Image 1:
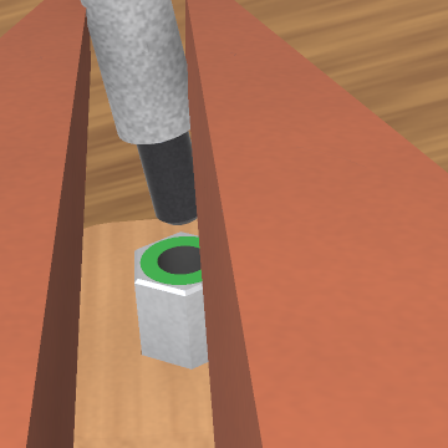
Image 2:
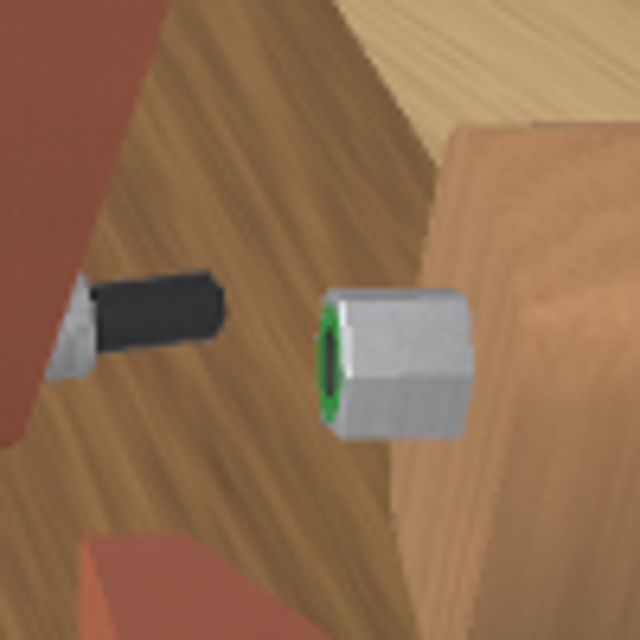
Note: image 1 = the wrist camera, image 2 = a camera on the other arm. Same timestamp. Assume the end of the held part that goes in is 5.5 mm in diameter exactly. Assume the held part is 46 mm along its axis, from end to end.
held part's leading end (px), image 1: (182, 215)
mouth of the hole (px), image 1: (182, 260)
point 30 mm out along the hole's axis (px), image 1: (160, 12)
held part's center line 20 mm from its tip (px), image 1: (137, 43)
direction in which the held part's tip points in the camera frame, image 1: [0.24, 0.90, 0.36]
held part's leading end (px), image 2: (218, 303)
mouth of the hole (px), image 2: (329, 363)
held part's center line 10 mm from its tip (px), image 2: (93, 319)
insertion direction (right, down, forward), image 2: [1.00, -0.02, 0.04]
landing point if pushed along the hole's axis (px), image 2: (337, 302)
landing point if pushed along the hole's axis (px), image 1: (189, 289)
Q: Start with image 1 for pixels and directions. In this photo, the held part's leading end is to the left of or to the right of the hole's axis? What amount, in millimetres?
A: right, 0.4 mm
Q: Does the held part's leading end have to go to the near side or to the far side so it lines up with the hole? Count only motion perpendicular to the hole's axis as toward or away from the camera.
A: far side
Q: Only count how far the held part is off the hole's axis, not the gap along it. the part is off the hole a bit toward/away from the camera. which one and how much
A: toward, 5.7 mm
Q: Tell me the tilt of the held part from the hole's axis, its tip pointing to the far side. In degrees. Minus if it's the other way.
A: -0.9
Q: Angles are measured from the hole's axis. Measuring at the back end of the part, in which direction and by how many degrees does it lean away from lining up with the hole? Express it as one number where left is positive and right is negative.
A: +8.7°
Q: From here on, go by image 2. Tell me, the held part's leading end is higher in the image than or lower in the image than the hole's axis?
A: higher
